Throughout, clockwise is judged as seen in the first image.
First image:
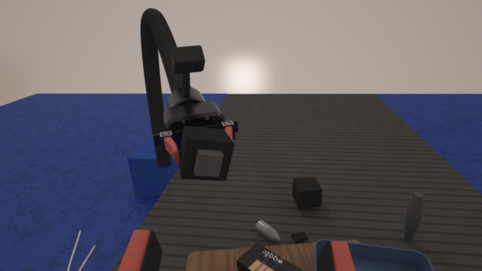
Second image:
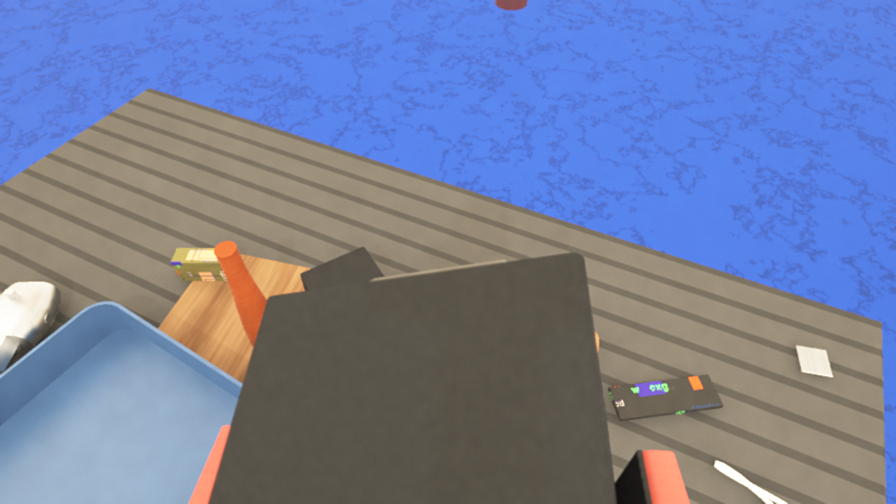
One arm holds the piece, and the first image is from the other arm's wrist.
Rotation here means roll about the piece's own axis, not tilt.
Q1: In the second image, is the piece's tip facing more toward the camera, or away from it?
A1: away
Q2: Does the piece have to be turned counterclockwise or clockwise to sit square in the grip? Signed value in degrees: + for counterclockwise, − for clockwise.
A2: 17
